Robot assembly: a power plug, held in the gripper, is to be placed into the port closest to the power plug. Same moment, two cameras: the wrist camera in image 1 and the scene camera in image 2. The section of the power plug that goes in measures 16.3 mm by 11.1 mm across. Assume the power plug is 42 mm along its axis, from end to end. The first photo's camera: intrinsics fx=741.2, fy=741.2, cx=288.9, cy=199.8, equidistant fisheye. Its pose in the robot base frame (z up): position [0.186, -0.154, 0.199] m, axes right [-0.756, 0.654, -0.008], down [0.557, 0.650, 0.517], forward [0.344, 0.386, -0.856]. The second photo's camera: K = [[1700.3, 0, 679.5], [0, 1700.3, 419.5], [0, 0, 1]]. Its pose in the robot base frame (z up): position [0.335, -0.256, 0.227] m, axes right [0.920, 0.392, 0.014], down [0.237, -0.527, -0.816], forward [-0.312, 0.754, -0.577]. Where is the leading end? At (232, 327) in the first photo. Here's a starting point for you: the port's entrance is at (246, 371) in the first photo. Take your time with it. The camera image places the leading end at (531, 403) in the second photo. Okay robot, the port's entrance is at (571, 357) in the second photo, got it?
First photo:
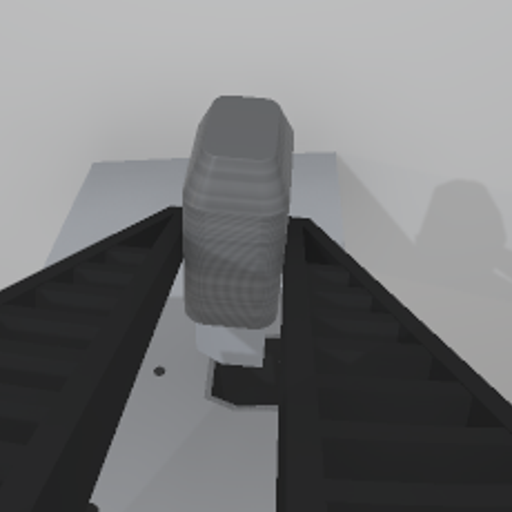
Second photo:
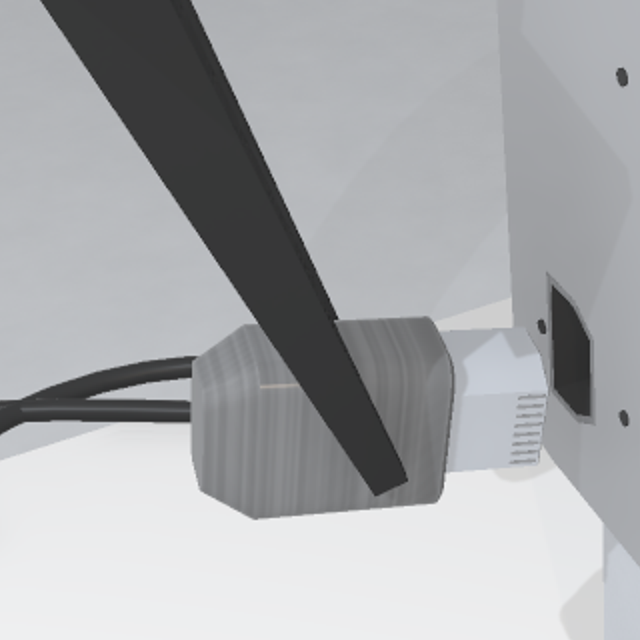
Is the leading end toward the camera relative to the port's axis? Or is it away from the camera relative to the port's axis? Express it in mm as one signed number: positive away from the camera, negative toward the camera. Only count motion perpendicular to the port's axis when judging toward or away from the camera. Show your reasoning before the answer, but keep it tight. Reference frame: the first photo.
The first photo: leading end at (232, 327), port at (246, 371)
The second photo: leading end at (531, 403), port at (571, 357)
Let g be the gap along the axis, d the offset away from the first photo's camera, and s the offset to the right in the first photo
s ≈ -1.4 mm
In the first photo it looks 7.7 mm out along the axis: 0.72 g + 0.69 d + 0.01 s = 7.7
In the second photo it looks 4.3 mm across the axis (down is positive): 0.89 d - 0.46 s = 4.3
Solving: g = 6.8 mm, d = 4.1 mm
Answer: 4.1
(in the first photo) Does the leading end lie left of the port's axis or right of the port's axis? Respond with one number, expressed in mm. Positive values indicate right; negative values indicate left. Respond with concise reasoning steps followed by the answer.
Leading end at (232, 327), port at (246, 371)
Gap along the axis ≈ 6.7 mm
Pushed straight in, it lands at (236, 356)
Its miss has a component of 8.1 px left
Scale that way ≈ 5.72 px/mm
Offset = 8.1 / 5.72 = 1.4 mm
Answer: -1.4
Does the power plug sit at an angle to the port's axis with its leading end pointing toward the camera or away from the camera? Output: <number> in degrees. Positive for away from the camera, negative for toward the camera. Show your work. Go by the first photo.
If it were straight, the power plug would be seen about 50° from end-on
It's seen about 40° from end-on
Its tail end leans 50 - 40 = 10° toward the camera, so its leading end points away from the camera
Answer: 10
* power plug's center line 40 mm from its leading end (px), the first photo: (242, 135)
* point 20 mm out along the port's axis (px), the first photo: (236, 279)
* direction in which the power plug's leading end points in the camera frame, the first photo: [-0.08, 0.76, 0.64]
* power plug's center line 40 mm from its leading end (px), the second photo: (211, 425)
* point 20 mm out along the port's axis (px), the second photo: (426, 398)
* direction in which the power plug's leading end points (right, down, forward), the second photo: [0.92, -0.07, 0.39]
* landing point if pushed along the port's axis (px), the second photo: (578, 390)
